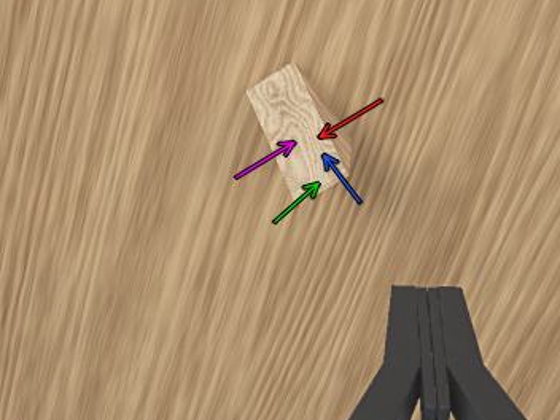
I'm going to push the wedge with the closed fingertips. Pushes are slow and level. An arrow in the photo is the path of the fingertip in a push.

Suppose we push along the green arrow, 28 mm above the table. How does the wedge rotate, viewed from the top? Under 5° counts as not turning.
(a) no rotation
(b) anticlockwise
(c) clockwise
b
